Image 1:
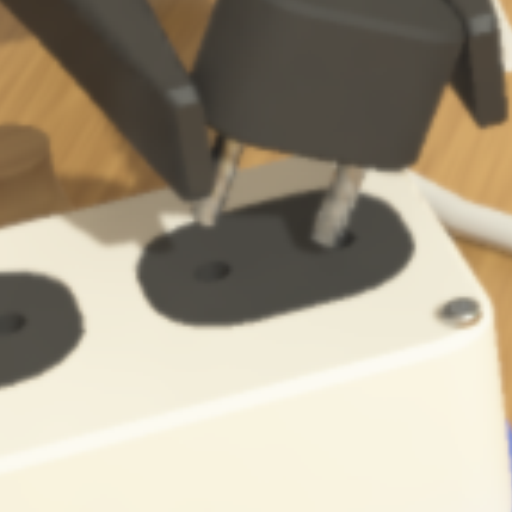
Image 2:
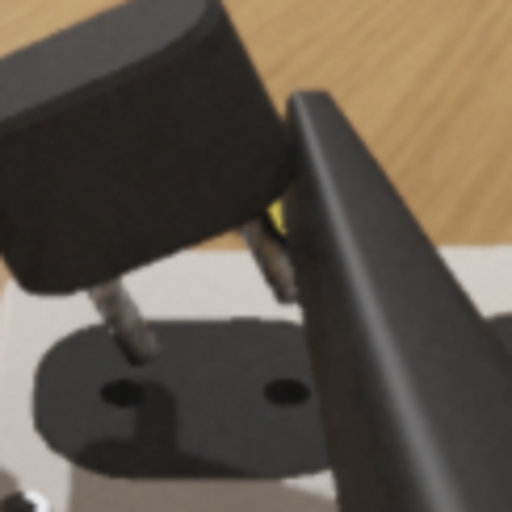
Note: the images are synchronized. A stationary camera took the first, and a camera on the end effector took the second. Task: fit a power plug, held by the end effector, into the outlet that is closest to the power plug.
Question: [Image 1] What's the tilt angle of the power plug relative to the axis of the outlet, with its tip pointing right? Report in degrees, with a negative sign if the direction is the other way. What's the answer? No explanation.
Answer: -26.2
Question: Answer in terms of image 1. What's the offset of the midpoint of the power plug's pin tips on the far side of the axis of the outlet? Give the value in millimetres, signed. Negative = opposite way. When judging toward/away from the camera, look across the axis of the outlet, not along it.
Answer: -4.1
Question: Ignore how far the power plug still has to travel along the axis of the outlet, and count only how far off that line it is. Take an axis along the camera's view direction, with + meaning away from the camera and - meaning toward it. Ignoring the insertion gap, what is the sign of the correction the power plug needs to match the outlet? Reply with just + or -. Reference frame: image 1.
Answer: +
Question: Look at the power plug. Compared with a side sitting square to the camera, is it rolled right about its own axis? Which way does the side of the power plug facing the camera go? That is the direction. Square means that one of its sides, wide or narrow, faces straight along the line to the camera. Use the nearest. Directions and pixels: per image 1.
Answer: yes
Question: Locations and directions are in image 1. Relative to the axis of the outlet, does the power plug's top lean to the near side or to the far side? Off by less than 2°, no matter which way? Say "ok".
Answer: far side
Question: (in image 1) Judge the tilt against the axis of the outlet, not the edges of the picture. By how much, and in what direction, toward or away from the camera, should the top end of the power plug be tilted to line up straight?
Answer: 4.3° toward the camera
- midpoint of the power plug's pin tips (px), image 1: (264, 231)
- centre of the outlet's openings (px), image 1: (274, 255)
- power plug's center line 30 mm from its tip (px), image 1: (331, 46)
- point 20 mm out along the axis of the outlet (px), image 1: (255, 137)
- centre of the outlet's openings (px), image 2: (205, 393)
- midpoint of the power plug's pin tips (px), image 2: (219, 327)
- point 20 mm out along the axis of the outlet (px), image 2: (211, 250)
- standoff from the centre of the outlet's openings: 6.8 mm
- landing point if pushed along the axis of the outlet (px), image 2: (217, 373)
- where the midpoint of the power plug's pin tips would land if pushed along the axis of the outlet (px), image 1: (270, 271)
